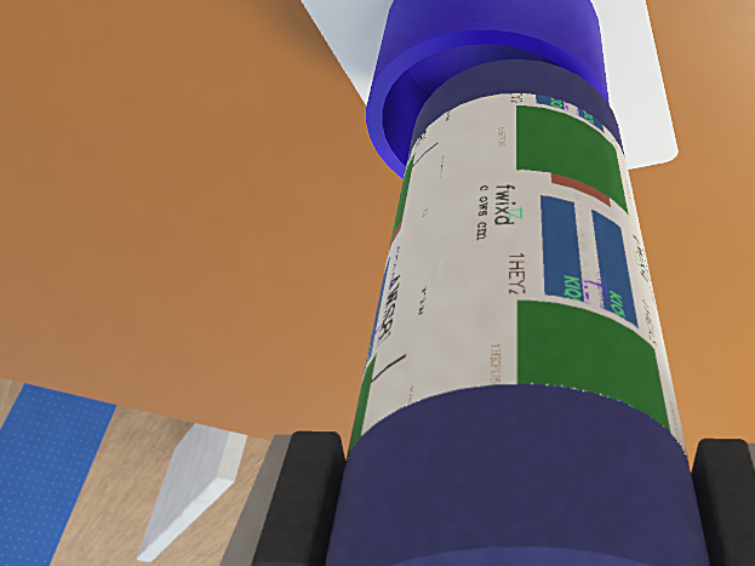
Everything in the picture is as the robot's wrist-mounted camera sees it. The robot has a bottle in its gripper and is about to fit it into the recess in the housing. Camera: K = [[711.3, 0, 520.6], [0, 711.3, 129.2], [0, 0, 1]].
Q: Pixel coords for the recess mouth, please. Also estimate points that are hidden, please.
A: (488, 128)

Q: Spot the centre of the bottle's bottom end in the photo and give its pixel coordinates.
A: (516, 146)

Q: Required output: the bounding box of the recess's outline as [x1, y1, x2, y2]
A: [382, 44, 594, 196]

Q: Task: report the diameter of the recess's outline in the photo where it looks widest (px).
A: 212

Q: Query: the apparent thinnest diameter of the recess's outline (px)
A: 152

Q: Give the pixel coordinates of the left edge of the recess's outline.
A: (382, 125)

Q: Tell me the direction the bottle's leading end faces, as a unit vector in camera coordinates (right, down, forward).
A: [-0.01, -0.57, 0.82]

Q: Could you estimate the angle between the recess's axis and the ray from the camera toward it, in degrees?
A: 45

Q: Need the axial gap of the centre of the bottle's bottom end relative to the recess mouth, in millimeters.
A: 9.0

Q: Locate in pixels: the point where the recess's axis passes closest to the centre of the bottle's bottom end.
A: (487, 149)

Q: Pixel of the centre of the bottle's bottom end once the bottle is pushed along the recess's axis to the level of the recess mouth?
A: (516, 124)

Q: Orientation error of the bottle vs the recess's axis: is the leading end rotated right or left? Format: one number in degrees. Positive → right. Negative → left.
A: 0

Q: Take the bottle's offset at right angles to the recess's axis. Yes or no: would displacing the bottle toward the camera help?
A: No

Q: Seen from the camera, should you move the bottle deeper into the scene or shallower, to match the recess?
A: Deeper

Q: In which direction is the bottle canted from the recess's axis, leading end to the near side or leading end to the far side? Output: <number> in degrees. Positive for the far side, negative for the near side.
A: +9
